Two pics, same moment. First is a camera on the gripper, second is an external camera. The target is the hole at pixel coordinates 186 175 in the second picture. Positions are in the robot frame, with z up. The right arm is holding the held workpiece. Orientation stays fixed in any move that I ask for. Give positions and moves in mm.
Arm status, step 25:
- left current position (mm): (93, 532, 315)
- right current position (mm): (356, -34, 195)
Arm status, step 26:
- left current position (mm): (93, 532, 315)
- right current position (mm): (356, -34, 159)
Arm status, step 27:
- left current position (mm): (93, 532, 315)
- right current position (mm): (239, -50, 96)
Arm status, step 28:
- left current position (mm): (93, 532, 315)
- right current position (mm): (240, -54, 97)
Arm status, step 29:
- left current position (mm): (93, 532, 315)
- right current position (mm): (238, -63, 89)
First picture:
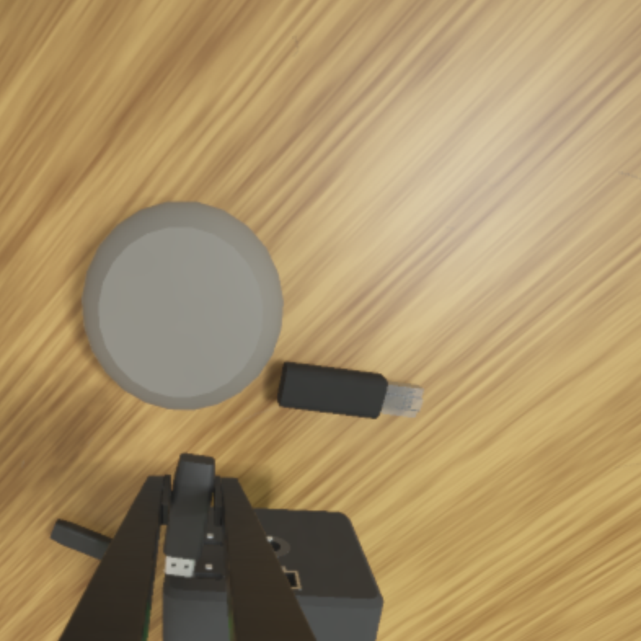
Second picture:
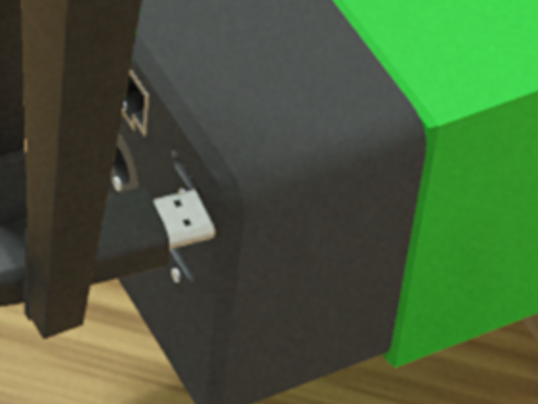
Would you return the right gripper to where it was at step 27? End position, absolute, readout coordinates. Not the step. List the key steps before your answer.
Now at (238, -63, 89)
Move by (1, 13, 7)
x: 238 + 1 = 239
y: -63 + 13 = -50
z: 89 + 7 = 96
=> (239, -50, 96)
